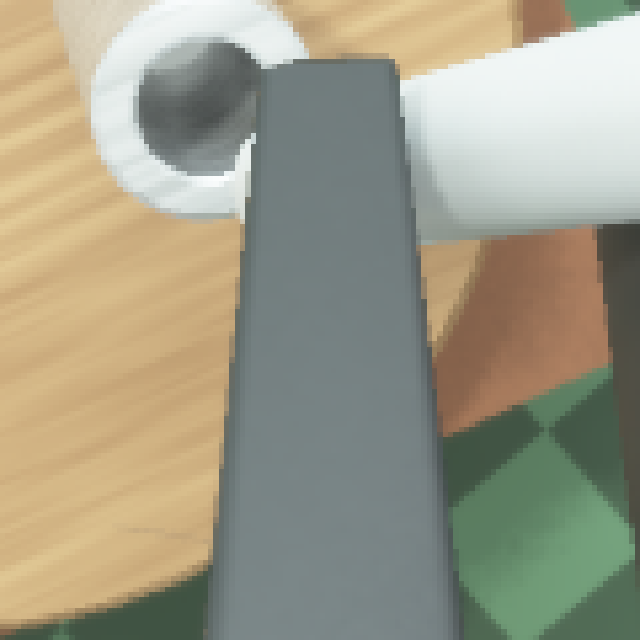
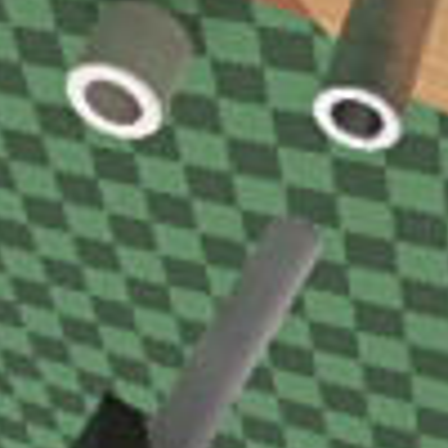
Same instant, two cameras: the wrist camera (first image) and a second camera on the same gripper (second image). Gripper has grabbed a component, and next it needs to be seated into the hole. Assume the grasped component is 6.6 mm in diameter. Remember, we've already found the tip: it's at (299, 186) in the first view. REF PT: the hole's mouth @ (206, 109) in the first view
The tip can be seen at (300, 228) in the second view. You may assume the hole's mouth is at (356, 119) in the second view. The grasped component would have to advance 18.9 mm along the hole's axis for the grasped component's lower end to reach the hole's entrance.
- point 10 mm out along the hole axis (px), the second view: (336, 180)
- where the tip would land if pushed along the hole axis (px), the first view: (254, 106)
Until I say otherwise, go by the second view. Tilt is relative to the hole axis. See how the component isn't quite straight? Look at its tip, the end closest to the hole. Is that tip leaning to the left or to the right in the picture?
Right
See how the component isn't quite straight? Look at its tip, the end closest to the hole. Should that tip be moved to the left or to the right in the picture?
Left
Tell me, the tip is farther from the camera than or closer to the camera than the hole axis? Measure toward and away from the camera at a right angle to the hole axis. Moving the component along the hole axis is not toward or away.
closer
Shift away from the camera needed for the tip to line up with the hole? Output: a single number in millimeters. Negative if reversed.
0.8
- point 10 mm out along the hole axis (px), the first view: (226, 149)
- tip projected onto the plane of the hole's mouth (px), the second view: (341, 108)
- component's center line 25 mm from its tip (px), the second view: (189, 415)
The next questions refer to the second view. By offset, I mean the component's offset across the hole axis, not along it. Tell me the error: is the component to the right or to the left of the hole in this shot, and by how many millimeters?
To the left, 2.3 millimeters
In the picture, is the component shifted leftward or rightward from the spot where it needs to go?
It's shifted leftward.
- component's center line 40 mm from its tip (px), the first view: (557, 135)
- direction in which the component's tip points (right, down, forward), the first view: [-0.22, -0.01, 0.98]
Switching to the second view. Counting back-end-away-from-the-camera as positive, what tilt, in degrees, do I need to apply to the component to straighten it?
-11 degrees
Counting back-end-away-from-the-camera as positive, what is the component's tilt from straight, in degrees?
11 degrees
